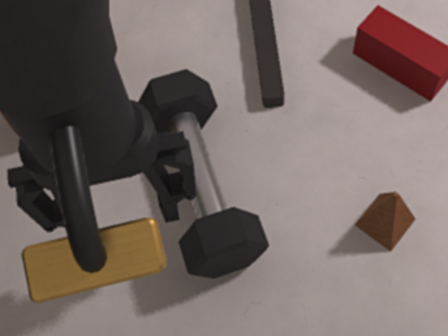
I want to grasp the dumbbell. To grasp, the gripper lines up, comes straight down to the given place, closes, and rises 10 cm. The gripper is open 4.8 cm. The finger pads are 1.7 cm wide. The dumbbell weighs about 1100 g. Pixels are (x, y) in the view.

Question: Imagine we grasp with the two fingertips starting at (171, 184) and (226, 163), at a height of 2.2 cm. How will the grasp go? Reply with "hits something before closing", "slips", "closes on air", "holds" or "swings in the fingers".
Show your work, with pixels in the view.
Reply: Way in: clear.
The fingers overlap it by 1.8 cm from their tips.
Width at the pads: 2.4 cm
Once gripped, the pads press on it head-on.
Weight: about 1100 g
Center of mass: (199, 170), 0.1 cm horizontally from the middle of where it's gripped
The pads can hold that.
Answer: holds
